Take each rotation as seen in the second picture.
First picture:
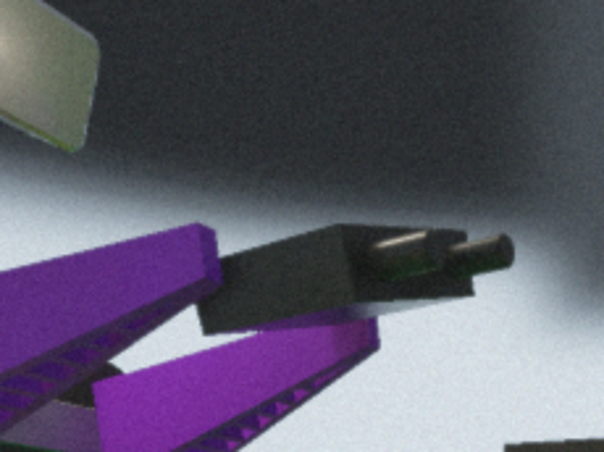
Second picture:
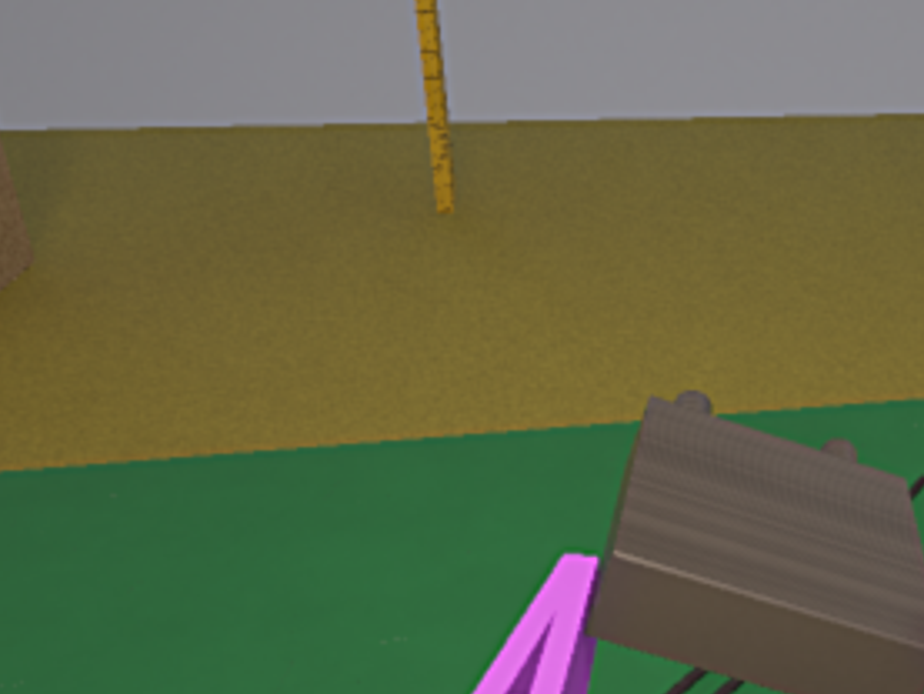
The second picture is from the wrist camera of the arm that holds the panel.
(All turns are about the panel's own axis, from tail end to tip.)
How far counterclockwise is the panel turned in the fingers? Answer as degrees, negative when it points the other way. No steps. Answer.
-18
